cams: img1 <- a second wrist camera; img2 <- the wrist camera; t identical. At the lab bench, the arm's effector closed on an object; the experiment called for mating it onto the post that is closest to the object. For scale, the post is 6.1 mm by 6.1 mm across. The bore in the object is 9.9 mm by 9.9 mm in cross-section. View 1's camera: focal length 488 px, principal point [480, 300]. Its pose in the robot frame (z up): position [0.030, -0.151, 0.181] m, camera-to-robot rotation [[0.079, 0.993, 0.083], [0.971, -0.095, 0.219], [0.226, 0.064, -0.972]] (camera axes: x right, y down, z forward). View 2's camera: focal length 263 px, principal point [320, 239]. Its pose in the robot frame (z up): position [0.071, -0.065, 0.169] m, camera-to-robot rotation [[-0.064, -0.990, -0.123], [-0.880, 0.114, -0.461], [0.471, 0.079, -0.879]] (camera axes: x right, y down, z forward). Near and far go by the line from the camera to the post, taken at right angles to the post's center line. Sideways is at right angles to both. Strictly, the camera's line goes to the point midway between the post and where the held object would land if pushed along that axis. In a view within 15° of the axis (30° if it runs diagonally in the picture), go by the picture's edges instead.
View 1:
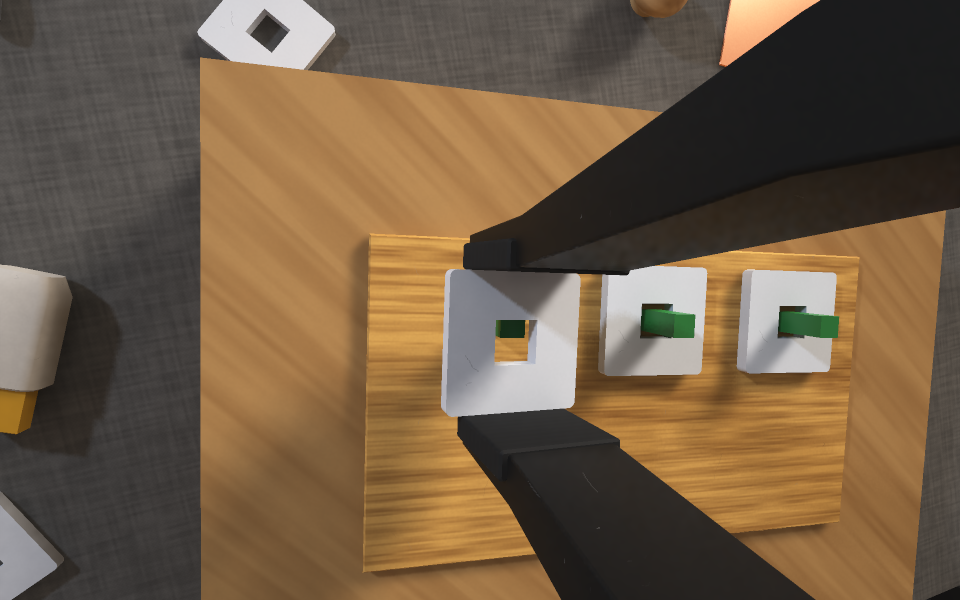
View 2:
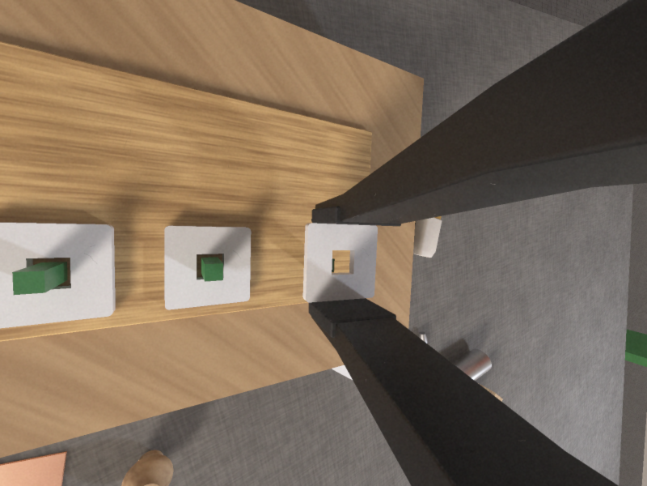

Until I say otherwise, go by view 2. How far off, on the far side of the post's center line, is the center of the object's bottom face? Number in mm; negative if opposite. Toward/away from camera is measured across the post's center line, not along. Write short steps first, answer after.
View 2: leading end at [339, 261], post at [328, 266]
View 1: leading end at [508, 339], post at [512, 325]
Let g be the gap along the axis, d the offset away from view 2's camera, and s the offset downward in view 2
s ≈ -3.4 mm
In view 2 it looks 3.6 mm out along the axis: 0.52 g + 0.85 d + 0.02 s = 3.6
In view 1 it looks 0.3 mm out along the axis: 0.31 g - 0.95 d - 0.05 s = 0.3
Solving: g = 4.7 mm, d = 1.4 mm
Final answer: 1.4

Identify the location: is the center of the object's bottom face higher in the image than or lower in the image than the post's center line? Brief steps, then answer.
Leading end at [339, 261], post at [328, 266]
Gap along the axis ≈ 4.8 mm
Pushed straight on, it lands at [333, 259]
Its miss has a component of 7.8 px toward the top of the picture
Scale that way ≈ 2.31 px/mm
Offset = 7.8 / 2.31 = 3.4 mm
Final answer: higher

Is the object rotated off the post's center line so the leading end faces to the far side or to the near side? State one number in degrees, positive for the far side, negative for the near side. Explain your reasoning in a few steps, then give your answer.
Leading end at [339, 261]
10 mm back along its center line: [349, 264]
If it were straight, that would be at [352, 264]
The difference has a component of 2.7 px to the near side
At about 2.11 px/mm, that's 2.7 / 2.11 = 1.3 mm
Its back end leans asin(1.3 / 10) = 7° that way, so its leading end points to the far side
Final answer: 7

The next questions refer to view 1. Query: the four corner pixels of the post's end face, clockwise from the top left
[500, 312], [525, 312], [524, 337], [500, 337]

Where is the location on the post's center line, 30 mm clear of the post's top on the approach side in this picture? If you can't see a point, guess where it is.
[562, 344]

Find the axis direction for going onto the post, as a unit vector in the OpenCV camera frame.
[-0.23, -0.06, 0.97]

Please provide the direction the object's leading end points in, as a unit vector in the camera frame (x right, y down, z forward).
[-0.35, -0.07, 0.93]

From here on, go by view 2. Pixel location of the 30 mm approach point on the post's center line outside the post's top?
[373, 281]

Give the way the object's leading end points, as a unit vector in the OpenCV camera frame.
[-0.35, -0.07, 0.93]

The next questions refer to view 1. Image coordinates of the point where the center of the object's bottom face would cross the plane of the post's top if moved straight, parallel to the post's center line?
[502, 336]
